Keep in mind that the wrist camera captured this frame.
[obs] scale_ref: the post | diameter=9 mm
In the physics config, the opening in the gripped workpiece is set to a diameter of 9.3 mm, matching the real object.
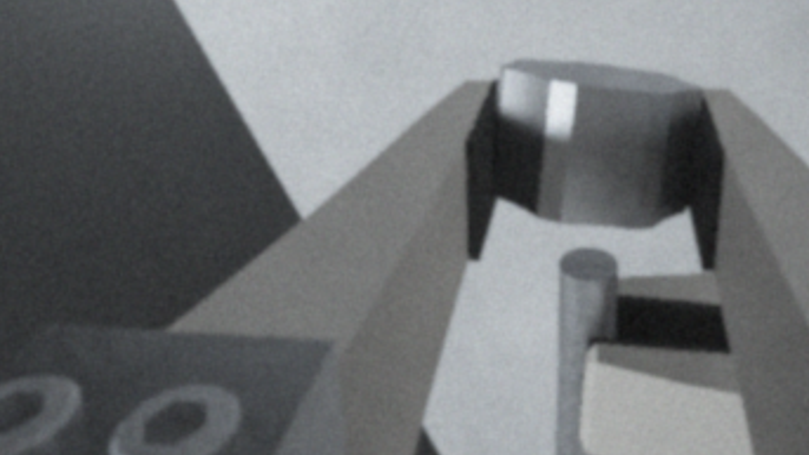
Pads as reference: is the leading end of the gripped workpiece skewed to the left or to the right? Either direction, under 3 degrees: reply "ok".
left

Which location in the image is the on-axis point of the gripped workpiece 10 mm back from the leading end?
(594, 127)

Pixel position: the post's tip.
(588, 263)

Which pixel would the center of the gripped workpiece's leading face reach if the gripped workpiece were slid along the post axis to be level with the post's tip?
(584, 269)

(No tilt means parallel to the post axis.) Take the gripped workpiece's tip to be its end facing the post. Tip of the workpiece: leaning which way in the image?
Left

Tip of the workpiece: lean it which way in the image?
Right

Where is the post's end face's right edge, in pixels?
(618, 265)

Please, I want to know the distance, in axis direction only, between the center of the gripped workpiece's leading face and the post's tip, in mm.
12.2

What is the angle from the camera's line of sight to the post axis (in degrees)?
56

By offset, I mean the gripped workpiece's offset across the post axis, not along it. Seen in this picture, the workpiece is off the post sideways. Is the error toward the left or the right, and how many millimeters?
Toward the left, 0.6 mm

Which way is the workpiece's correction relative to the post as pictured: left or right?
Right

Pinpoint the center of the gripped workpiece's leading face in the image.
(586, 195)

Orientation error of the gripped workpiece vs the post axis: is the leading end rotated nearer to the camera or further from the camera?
nearer

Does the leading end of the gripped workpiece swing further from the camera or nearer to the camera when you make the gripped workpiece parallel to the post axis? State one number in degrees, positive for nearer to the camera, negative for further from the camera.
-12
